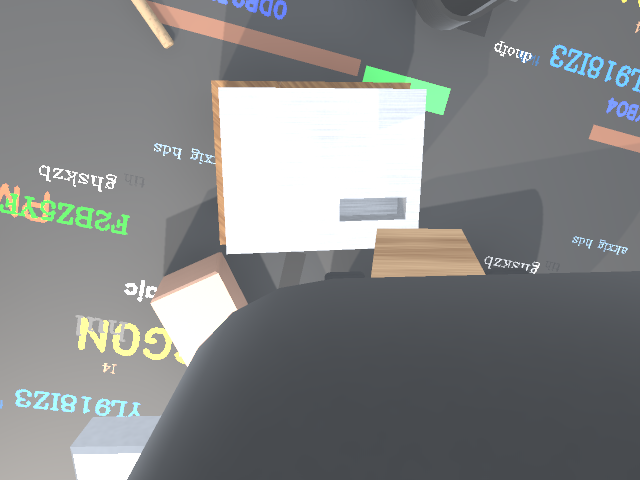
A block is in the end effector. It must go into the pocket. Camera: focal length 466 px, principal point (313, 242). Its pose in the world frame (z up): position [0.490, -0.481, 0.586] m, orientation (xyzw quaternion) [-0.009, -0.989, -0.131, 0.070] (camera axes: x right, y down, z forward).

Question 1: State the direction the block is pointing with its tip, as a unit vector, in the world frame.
[-0.30, -0.03, -0.95]
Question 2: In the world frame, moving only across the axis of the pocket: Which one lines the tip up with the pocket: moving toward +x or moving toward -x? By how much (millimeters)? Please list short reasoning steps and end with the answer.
Move to the right ≈ -4.8 mm, along [-1.00, 0.00, 0.00]
Move toward the bottom of the picture ≈ -3.1 mm, along [0.00, 1.00, 0.00]
x: -4.8 × -1.0 + -3.1 × 0.0 = 4.8 mm
So: +x, 4.8 mm
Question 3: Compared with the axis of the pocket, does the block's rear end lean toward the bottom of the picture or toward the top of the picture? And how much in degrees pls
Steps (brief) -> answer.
Tip at (418, 240)
30 mm back along its center line: (423, 273)
If it were straight, that would be at (458, 269)
The difference has a component of 3.5 px toward the bottom of the picture
At about 3.62 px/mm, that's 3.5 / 3.62 = 1.0 mm
Its rear end leans asin(1.0 / 30) = 2° that way, so its tip points toward the top of the picture
So: Down, 2 degrees
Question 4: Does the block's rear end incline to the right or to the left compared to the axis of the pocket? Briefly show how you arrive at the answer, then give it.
Tip at (418, 240)
30 mm back along its center line: (423, 273)
If it were straight, that would be at (458, 269)
The difference has a component of 32.3 px to the left
At about 3.63 px/mm, that's 32.3 / 3.63 = 8.9 mm
Its rear end leans asin(8.9 / 30) = 17° that way, so its tip points to the right
So: Left
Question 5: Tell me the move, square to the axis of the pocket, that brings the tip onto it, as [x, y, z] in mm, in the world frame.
[4.8, -3.1, 0.0]
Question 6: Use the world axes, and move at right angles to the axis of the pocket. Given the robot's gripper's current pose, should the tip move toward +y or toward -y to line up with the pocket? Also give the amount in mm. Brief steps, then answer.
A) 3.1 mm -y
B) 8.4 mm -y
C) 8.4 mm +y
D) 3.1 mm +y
Move to the right ≈ -4.8 mm, along [-1.00, 0.00, 0.00]
Move toward the bottom of the picture ≈ -3.1 mm, along [0.00, 1.00, 0.00]
y: -4.8 × 0.0 + -3.1 × 1.0 = -3.1 mm
So: A
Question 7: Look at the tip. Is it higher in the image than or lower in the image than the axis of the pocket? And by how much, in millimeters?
Lower, 3.1 mm
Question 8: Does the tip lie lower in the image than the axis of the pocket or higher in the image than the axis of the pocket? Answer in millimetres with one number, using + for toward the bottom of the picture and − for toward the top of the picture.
+3.1
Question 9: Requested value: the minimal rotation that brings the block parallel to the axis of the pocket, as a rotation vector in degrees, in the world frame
[2, -17, 0]
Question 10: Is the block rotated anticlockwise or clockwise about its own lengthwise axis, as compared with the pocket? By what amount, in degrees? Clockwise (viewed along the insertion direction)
Anticlockwise, 2 degrees
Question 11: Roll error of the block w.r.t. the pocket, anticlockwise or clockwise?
Anticlockwise
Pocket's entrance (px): (373, 209)
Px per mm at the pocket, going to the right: 2.4
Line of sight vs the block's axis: 17 degrees
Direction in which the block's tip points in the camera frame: [0.16, -0.29, 0.94]
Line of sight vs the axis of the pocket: 19 degrees
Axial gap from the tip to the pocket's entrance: 38.2 mm
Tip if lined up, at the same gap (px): (404, 231)
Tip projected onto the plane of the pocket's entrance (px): (384, 216)
